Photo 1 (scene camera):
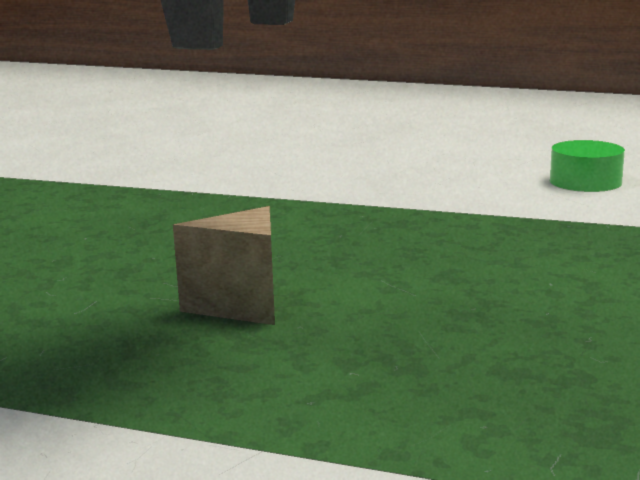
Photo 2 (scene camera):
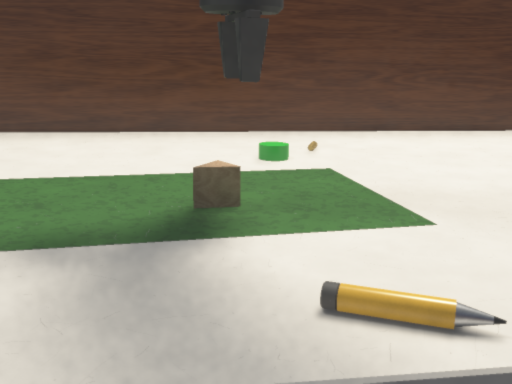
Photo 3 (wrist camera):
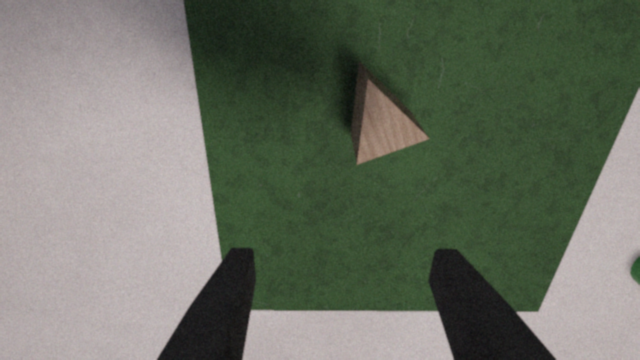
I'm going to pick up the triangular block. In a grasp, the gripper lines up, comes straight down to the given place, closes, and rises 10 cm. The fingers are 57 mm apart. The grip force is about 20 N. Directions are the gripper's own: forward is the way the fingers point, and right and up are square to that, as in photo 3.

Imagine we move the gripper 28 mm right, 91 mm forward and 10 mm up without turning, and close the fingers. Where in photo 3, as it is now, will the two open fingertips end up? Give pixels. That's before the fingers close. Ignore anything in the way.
(331, 130) and (440, 131)

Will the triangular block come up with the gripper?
Yes.
